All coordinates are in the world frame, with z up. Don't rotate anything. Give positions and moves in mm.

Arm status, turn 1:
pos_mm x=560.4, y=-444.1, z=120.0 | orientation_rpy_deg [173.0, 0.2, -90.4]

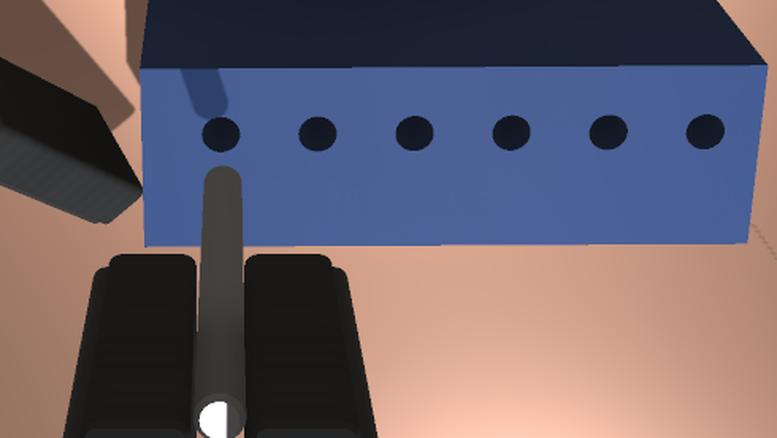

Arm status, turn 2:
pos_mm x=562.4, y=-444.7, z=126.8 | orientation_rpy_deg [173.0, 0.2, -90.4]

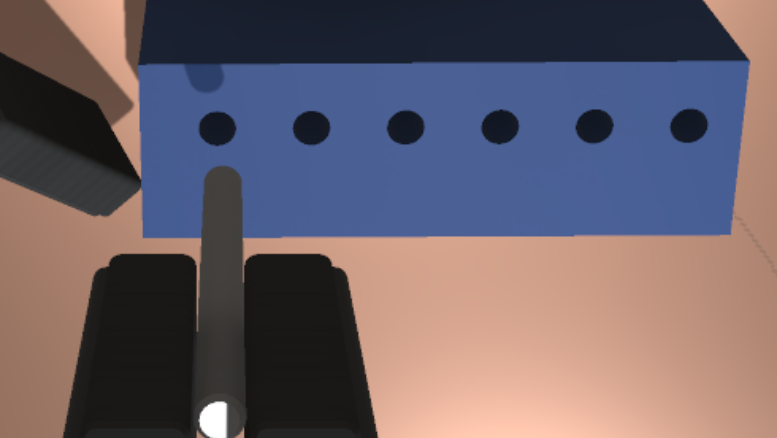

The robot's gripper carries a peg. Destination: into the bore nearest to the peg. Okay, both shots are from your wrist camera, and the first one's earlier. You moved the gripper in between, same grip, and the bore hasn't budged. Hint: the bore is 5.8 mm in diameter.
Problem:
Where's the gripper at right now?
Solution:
x=562.4, y=-444.7, z=126.8
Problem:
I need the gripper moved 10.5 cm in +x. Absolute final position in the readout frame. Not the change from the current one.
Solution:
x=667.4, y=-444.7, z=126.8
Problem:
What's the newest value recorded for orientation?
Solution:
[173.0, 0.2, -90.4]
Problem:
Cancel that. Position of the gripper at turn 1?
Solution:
x=560.4, y=-444.1, z=120.0
